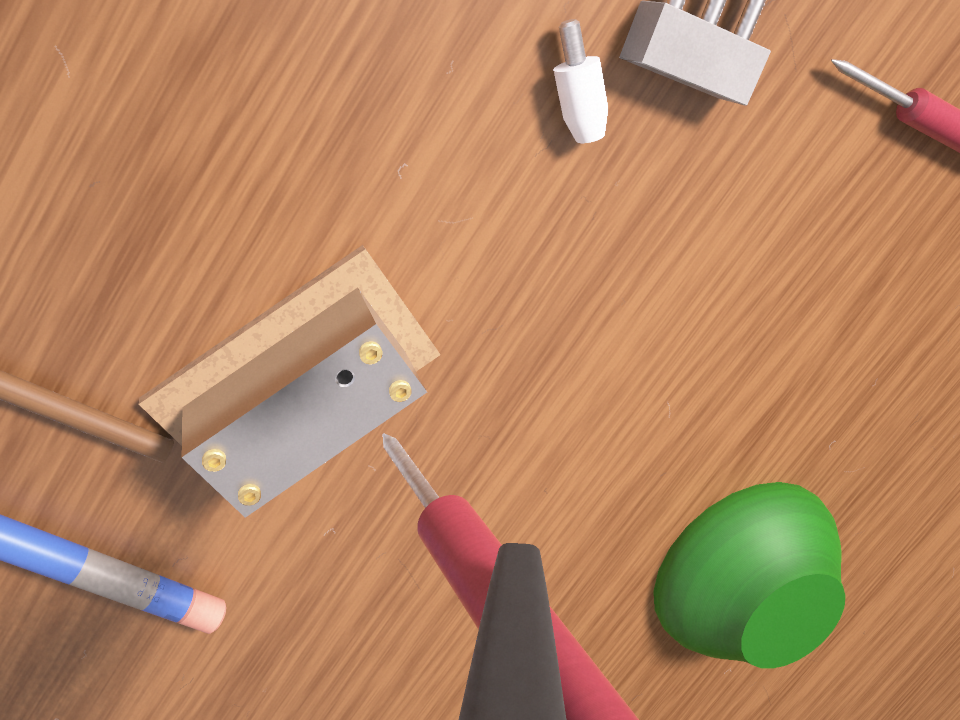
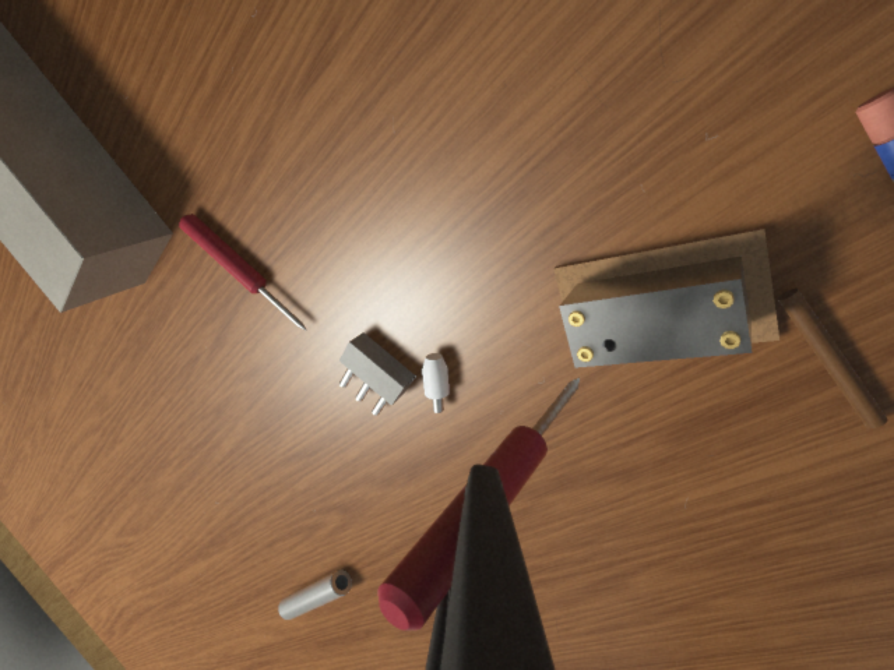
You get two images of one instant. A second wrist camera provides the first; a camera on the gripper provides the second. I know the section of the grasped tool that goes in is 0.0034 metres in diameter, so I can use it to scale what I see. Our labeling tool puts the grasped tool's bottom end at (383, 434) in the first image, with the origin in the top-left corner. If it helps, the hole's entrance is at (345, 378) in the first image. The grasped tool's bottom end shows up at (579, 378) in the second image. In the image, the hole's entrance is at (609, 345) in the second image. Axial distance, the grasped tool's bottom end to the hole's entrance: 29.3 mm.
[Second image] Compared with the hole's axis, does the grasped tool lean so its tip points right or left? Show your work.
Tip at (579, 378)
50 mm back along its center line: (506, 470)
If it were straight, that would be at (528, 471)
The difference has a component of 20.0 px left
At about 4.13 px/mm, that's 20.0 / 4.13 = 4.8 mm
Its rear end leans asin(4.8 / 50) = 6° that way, so its tip points right
=> Right

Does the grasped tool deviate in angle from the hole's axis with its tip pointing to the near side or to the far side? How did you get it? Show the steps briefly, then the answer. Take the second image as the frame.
Tip at (579, 378)
50 mm back along its center line: (506, 470)
If it were straight, that would be at (528, 471)
The difference has a component of 11.8 px to the far side
At about 2.99 px/mm, that's 11.8 / 2.99 = 3.9 mm
Its rear end leans asin(3.9 / 50) = 4° that way, so its tip points to the near side
=> Near side
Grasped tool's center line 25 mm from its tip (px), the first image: (421, 488)
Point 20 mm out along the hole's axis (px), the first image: (359, 416)
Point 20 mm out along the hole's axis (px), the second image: (597, 369)
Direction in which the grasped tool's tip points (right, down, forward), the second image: [0.55, -0.41, 0.73]
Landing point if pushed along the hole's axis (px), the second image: (599, 341)
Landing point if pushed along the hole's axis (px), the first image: (359, 376)

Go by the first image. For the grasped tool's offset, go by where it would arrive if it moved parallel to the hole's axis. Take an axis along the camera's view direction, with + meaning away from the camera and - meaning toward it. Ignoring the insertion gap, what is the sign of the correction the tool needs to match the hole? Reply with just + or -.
-
